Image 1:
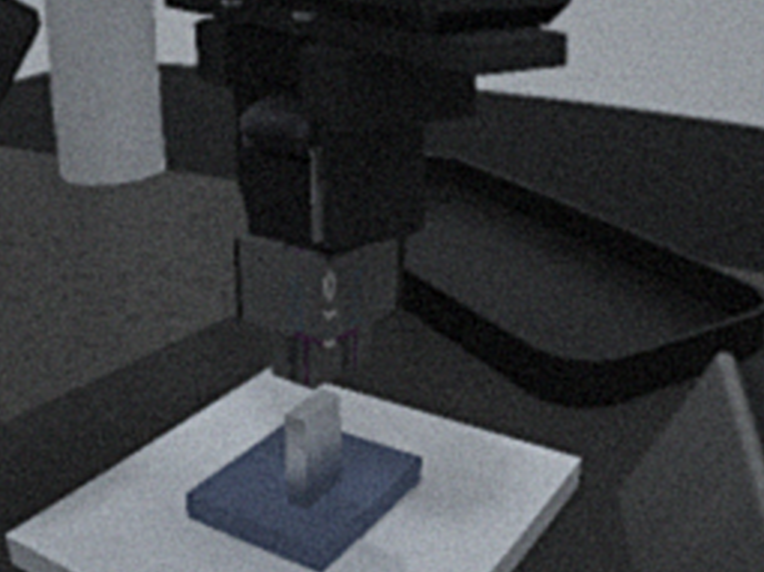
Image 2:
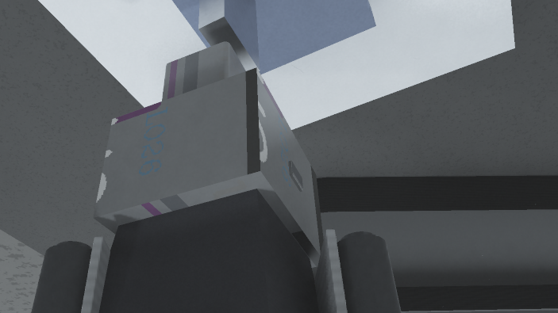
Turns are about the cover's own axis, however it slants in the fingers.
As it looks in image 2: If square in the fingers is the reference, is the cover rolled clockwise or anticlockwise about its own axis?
anticlockwise
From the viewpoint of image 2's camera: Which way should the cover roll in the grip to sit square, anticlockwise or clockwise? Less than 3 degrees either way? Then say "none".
clockwise
